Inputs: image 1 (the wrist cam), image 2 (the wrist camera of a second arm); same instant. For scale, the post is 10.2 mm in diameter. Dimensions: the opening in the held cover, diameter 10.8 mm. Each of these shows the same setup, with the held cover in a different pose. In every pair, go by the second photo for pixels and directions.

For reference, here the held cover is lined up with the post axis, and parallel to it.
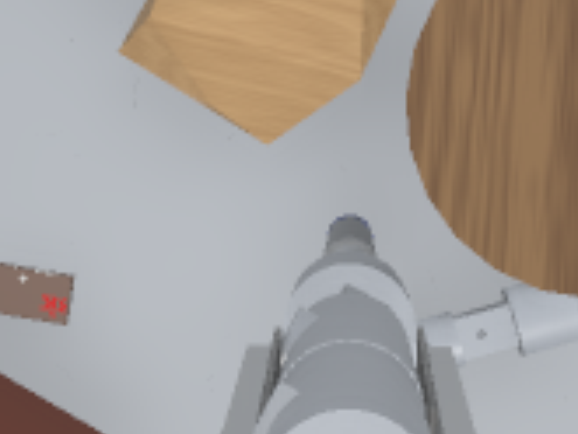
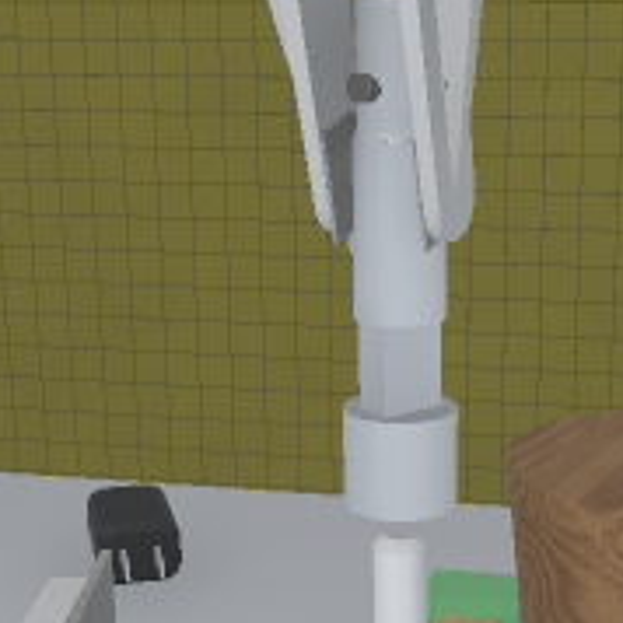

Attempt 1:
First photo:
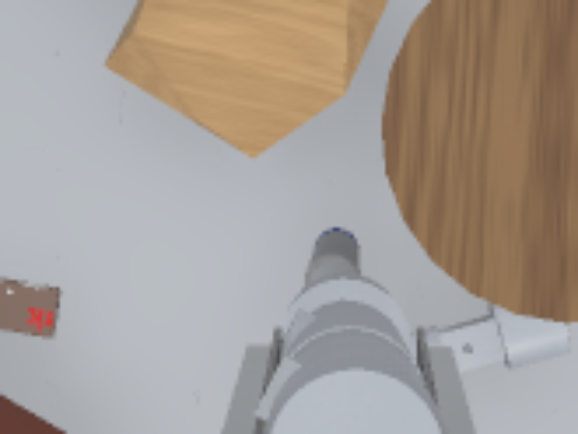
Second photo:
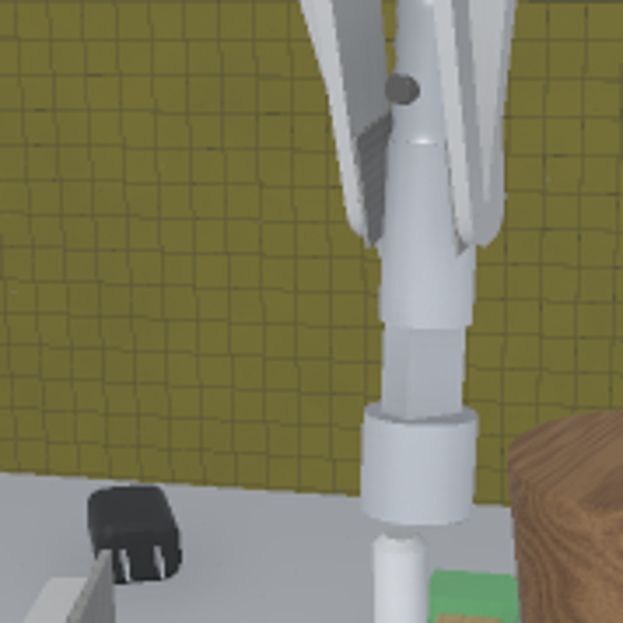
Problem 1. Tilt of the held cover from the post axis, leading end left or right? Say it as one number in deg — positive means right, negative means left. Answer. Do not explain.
-3

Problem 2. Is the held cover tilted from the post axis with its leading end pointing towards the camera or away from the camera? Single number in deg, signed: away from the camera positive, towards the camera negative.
-4
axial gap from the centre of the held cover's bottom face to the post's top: 5.2 mm

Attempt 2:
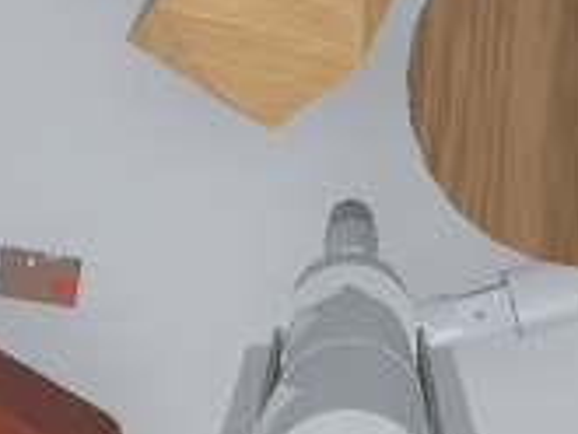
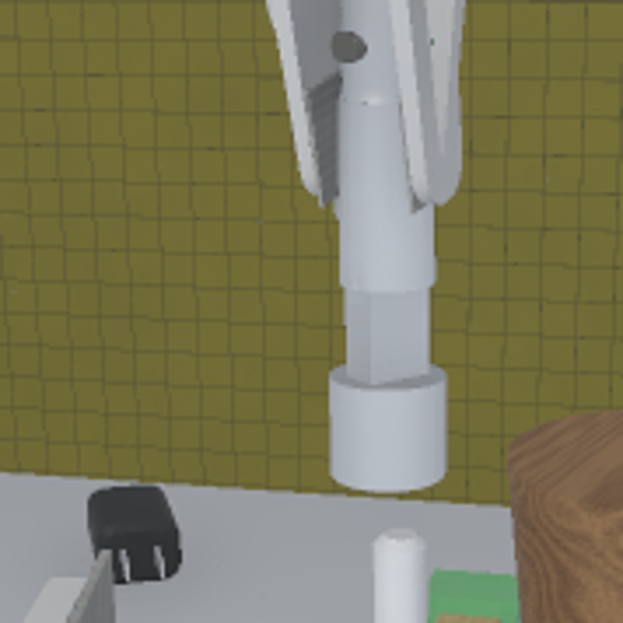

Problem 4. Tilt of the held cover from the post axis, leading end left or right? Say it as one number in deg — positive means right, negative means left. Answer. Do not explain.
0

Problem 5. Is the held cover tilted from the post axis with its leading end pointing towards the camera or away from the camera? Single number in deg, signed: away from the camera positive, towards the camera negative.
0
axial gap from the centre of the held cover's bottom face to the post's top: 13.3 mm

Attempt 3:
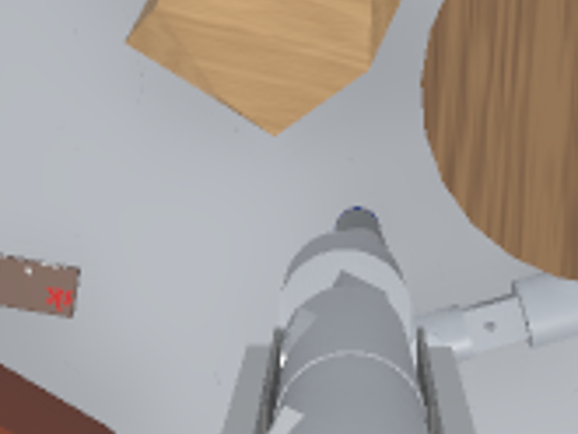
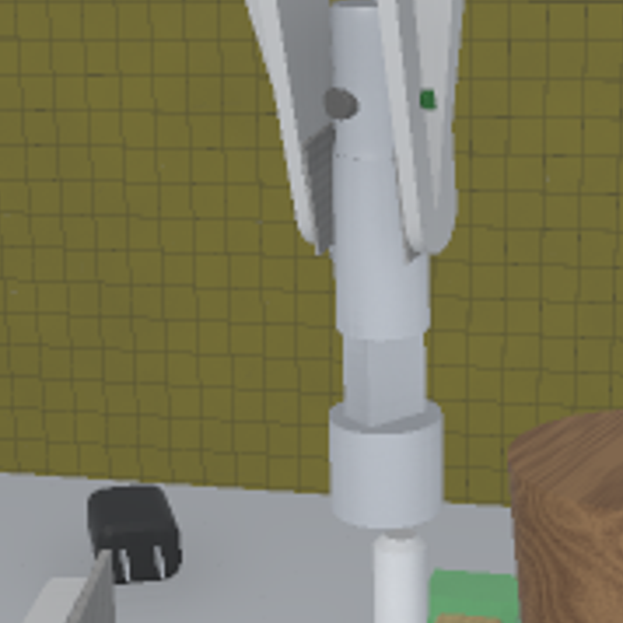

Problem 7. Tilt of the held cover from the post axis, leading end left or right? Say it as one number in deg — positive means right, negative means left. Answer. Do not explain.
+1

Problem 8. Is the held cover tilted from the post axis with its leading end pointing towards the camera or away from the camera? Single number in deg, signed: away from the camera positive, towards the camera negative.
+4
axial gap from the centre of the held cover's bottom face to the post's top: 4.5 mm

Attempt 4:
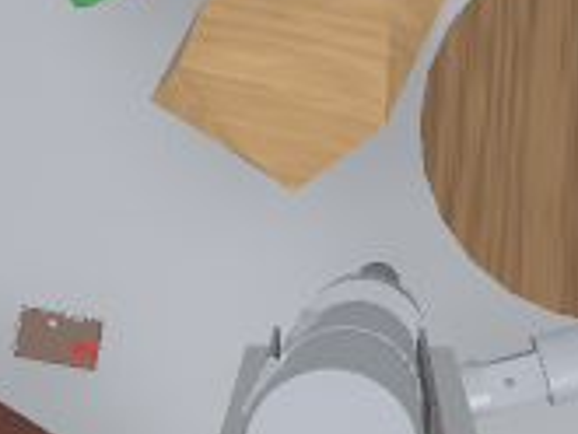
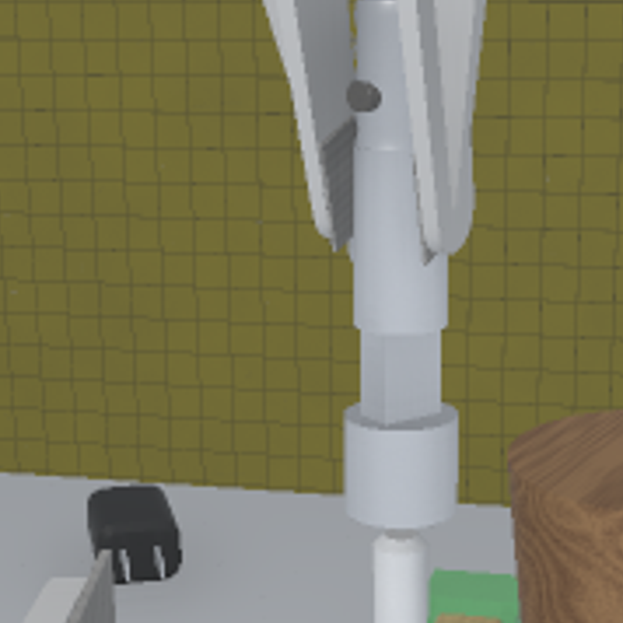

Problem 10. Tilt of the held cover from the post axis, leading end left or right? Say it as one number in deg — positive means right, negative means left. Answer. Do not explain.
0

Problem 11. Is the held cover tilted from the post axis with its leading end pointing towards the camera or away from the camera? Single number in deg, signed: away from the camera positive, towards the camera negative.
0
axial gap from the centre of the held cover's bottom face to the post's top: 4.8 mm

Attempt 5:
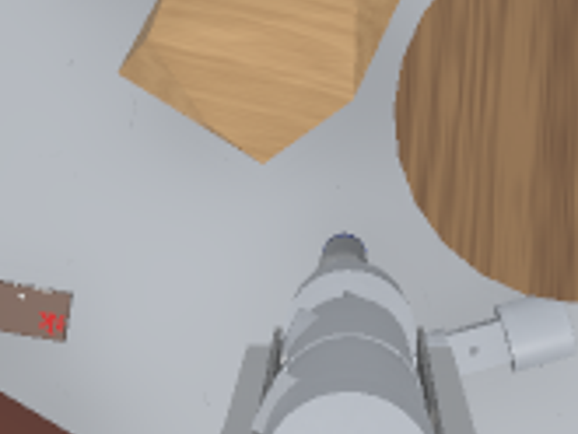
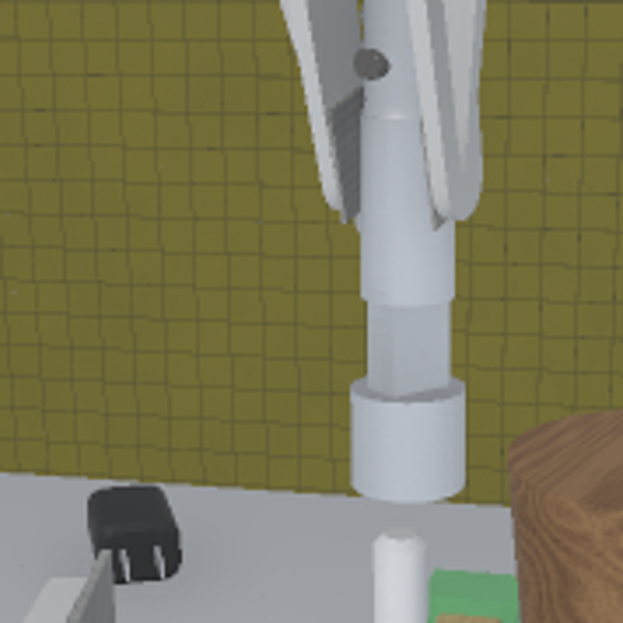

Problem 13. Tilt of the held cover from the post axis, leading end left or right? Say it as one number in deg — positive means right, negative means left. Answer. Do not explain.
0

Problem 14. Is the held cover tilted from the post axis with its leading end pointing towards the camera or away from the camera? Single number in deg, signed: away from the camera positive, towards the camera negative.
0
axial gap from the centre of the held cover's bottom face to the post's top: 10.2 mm
